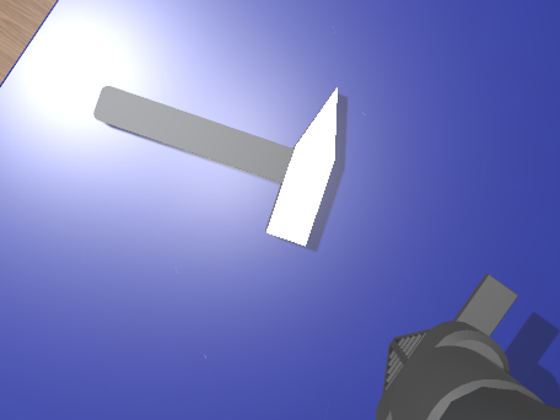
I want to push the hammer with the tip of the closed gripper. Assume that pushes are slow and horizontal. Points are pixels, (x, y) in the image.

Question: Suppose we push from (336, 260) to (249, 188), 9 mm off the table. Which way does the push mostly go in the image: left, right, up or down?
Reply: left

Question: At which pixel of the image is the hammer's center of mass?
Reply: (296, 174)

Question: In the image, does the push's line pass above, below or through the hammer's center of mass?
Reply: Below it

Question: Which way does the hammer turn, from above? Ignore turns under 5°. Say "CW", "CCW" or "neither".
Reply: CW
